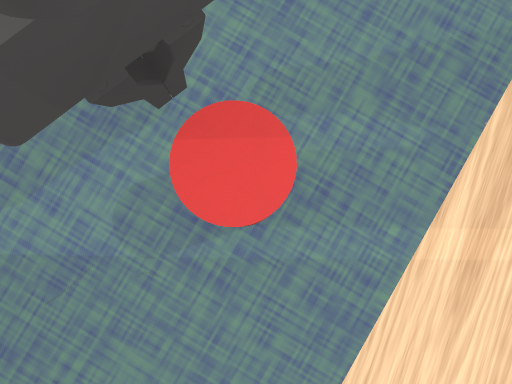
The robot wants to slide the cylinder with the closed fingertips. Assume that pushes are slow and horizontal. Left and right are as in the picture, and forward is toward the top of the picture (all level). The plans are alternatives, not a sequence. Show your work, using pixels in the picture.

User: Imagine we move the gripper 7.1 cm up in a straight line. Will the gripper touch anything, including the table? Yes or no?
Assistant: Path of the gripper's tip: [161, 84] to [112, 9]
Height above the table: 2.5 cm to 9.6 cm
Nothing is in the way.
Answer: No

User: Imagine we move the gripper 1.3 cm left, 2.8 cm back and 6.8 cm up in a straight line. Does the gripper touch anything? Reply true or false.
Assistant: Path of the gripper's tip: [161, 84] to [67, 106]
Height above the table: 2.5 cm to 9.3 cm
Nothing is in the way.
Answer: false
